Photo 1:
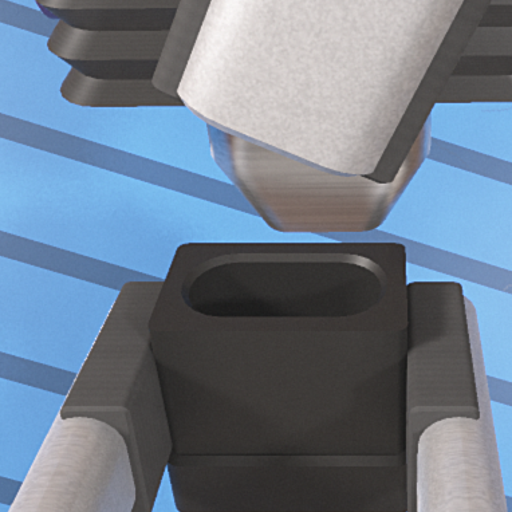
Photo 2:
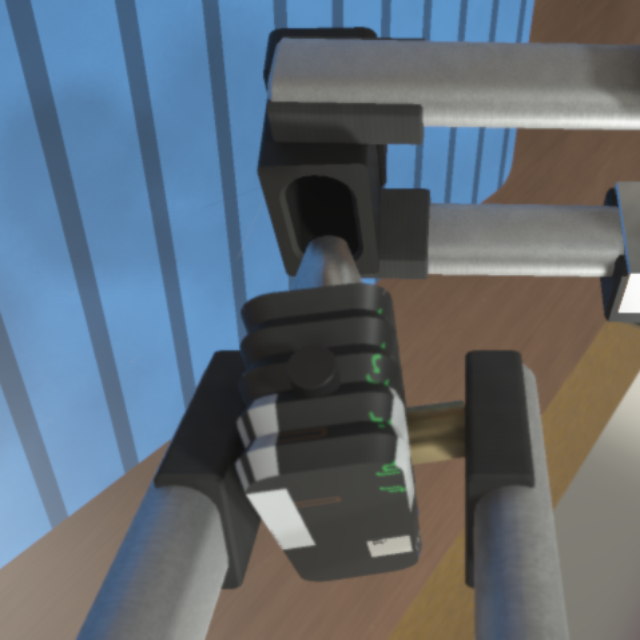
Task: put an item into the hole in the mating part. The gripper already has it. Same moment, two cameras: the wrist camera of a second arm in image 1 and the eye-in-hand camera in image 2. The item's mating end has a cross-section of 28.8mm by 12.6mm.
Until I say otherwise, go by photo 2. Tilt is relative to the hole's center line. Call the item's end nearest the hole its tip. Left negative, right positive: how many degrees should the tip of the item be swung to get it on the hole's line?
5.1°
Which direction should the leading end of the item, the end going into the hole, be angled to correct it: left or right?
right
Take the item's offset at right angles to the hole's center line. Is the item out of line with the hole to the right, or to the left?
right
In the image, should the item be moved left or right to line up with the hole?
Left
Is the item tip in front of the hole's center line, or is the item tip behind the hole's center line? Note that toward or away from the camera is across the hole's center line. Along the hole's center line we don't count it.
in front
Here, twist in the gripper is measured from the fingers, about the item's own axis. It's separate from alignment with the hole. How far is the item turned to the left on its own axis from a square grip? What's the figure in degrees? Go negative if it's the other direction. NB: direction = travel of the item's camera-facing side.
0.0
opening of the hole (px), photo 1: [285, 283]
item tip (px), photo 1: [325, 214]
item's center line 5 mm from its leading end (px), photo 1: [324, 186]
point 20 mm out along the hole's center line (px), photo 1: [275, 171]
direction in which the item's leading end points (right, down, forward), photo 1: [0.00, 0.81, 0.59]
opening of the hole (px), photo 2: [323, 225]
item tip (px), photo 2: [331, 262]
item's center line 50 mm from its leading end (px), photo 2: [345, 525]
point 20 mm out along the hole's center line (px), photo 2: [317, 305]
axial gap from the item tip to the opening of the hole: 14.8 mm
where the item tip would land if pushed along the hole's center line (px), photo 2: [334, 203]
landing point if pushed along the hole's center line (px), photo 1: [330, 296]
